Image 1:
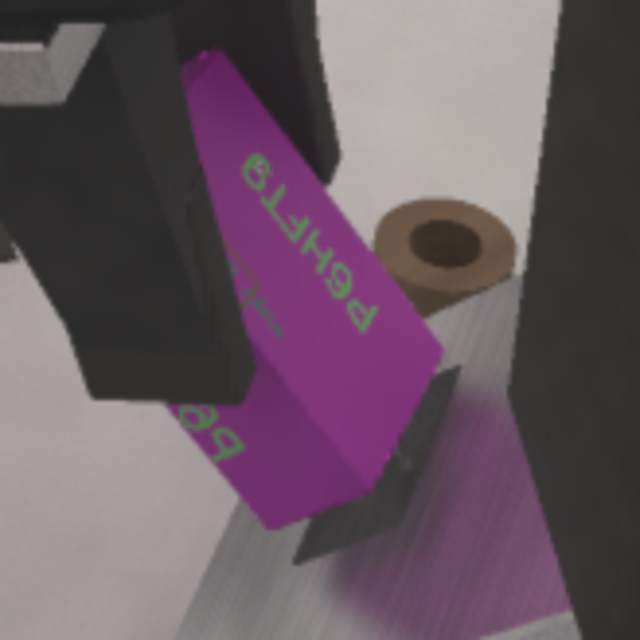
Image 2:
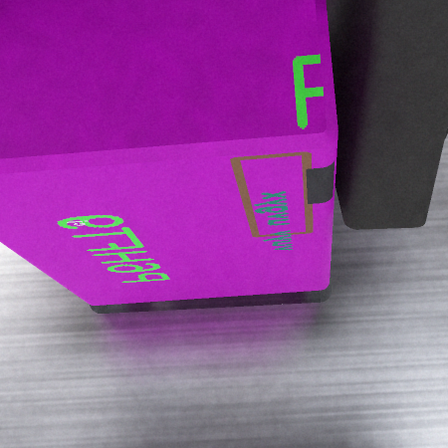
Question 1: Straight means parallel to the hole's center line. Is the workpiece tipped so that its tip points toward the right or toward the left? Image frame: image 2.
Its tip points toward the right.
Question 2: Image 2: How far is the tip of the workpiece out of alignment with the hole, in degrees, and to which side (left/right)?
5 degrees, right
